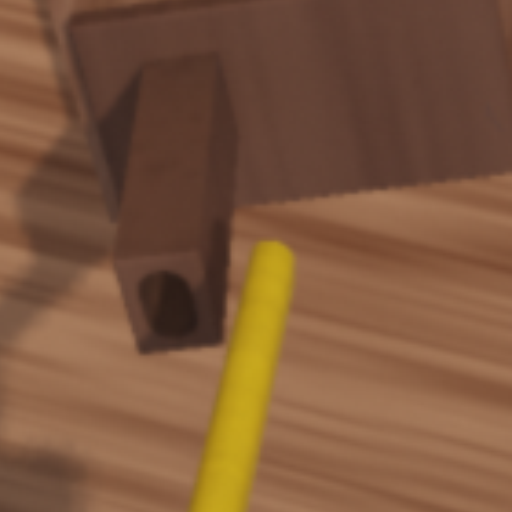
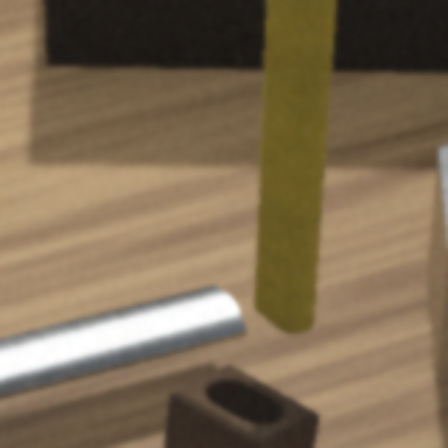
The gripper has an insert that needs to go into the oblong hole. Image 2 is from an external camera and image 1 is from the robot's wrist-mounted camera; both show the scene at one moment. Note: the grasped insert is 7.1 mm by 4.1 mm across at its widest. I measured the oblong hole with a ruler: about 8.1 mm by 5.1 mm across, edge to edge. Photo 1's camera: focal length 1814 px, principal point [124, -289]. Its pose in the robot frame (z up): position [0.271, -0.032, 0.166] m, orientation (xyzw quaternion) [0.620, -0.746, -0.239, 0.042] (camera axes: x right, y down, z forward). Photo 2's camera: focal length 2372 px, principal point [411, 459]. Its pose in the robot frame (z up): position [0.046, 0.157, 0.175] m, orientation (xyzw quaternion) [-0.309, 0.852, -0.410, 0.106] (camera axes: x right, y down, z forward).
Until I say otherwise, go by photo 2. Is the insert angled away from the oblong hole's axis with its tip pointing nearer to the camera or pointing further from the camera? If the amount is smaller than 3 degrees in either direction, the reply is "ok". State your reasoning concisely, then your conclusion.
Tip at [283, 315]
30 mm back along its center line: [298, 47]
If it were straight, that would be at [326, 34]
The difference has a component of 14.4 px nearer to the camera
At about 4.51 px/mm, that's 14.4 / 4.51 = 3.2 mm
Its tail end leans asin(3.2 / 30) = 6° that way, so its tip points further from the camera
Final answer: further
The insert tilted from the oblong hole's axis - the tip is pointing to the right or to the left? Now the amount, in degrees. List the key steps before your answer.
Tip at [283, 315]
30 mm back along its center line: [298, 47]
If it were straight, that would be at [326, 34]
The difference has a component of 25.0 px to the left
At about 11.15 px/mm, that's 25.0 / 11.15 = 2.2 mm
Its tail end leans asin(2.2 / 30) = 4° that way, so its tip points to the right
Final answer: right, 4 degrees
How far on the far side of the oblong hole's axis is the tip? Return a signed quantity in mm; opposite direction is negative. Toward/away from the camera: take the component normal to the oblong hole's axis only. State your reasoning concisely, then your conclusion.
Photo 2: tip at [283, 315], oblong hole at [245, 401]
Photo 1: tip at [272, 269], oblong hole at [167, 306]
Let g be the gap along the axis, d the offset away from photo 2's camera, and s the offset to the right in photo 2
s ≈ 2.4 mm
In photo 2 it looks 8.8 mm out along the axis: 0.84 g + 0.54 d = 8.8
In photo 1 it looks -4.4 mm out along the axis: 0.66 g - 0.61 d + 0.45 s = -4.4
Solving: g = 2.8 mm, d = 12.0 mm
Final answer: +12.0
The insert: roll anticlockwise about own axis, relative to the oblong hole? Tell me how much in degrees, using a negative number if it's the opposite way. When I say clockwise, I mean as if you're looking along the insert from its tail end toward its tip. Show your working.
Across its tip, its midline runs from [267, 322] to [300, 309]
Matched to the oblong hole, that would run from [270, 324] to [297, 307]
So it's rolled about 13° clockwise
Final answer: -13
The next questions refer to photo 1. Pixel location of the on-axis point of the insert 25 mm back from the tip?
[224, 483]
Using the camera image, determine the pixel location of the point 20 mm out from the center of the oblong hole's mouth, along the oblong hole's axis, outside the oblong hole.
[149, 468]
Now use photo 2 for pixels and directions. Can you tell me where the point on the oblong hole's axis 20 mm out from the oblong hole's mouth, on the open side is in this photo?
[272, 214]
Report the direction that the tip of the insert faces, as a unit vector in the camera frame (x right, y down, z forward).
[-0.08, 0.77, 0.64]
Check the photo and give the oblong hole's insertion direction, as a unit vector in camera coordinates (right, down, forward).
[-0.16, 0.82, 0.55]
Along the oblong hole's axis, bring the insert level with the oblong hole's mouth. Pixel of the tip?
[280, 339]
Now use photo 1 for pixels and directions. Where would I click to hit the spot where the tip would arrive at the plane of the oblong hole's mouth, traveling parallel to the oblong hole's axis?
[273, 249]
